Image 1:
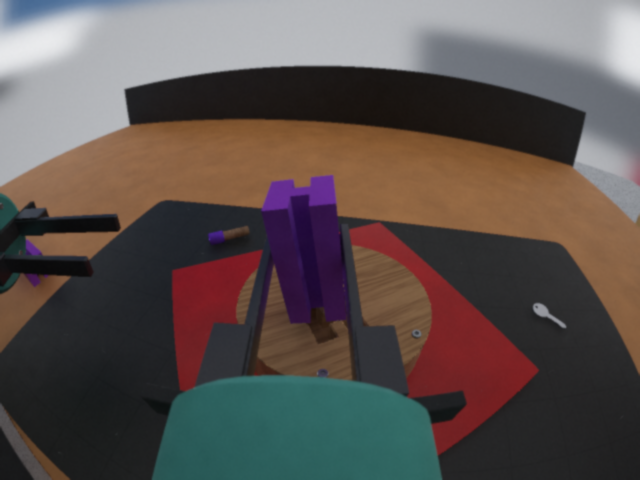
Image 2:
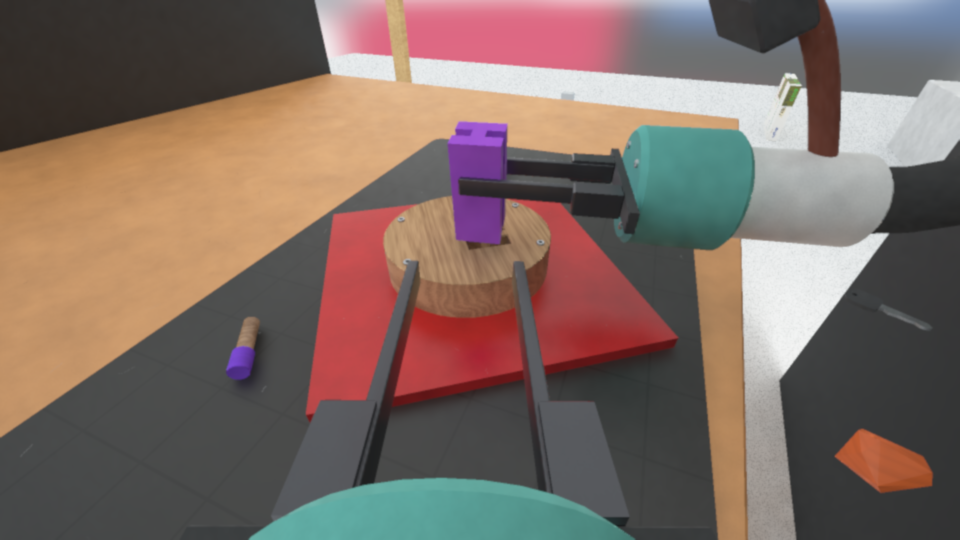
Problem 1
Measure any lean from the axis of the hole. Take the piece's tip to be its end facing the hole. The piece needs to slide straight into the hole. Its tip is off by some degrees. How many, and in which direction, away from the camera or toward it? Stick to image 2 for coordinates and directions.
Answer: 7 degrees, away from the camera.
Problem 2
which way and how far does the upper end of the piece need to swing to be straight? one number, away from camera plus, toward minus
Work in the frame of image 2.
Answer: +7°
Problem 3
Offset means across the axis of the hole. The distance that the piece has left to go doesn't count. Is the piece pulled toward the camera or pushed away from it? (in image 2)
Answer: pulled
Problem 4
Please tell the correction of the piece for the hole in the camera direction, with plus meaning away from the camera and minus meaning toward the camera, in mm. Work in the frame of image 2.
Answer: +8.8 mm
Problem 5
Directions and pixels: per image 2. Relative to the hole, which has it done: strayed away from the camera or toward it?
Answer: toward
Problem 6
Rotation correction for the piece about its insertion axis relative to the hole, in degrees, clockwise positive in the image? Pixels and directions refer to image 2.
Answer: -23
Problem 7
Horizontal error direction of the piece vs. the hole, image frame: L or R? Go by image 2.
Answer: L
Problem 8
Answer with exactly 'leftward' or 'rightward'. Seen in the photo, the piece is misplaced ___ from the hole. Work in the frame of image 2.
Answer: leftward
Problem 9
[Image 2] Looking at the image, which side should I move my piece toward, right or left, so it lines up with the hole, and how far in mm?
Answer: Right, 3.6 mm
